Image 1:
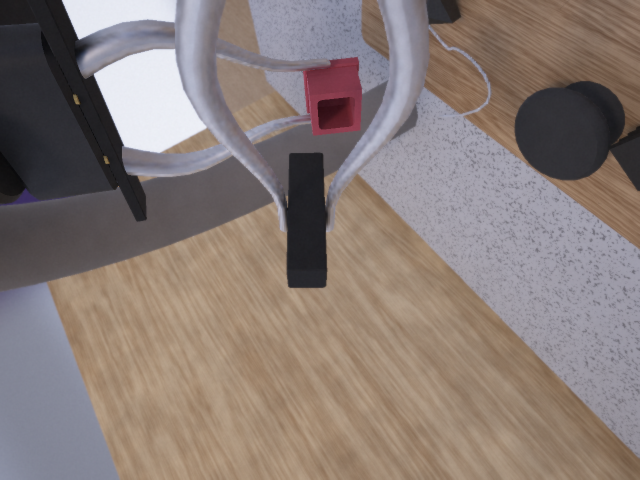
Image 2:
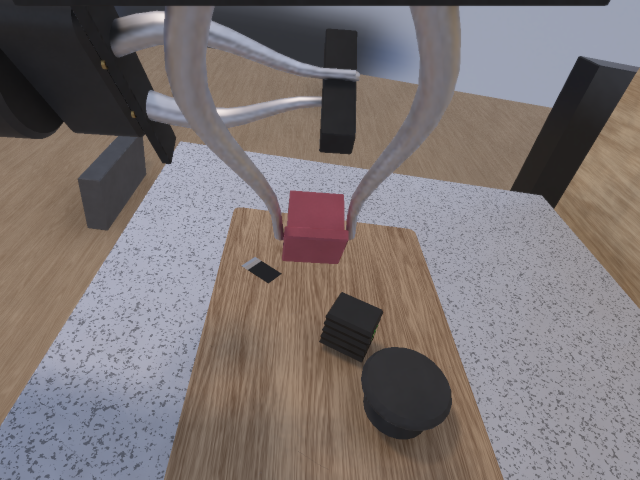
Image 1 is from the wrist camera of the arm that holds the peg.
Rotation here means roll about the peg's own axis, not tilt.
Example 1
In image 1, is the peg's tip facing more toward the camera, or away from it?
Away
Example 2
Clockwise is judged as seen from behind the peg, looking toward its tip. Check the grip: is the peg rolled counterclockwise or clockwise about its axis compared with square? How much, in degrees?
0.0°
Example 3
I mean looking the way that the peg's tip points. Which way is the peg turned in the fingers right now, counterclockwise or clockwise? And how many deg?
0.0°
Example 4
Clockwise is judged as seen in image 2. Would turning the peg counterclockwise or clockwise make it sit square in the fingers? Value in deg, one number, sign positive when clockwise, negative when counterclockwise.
0.0
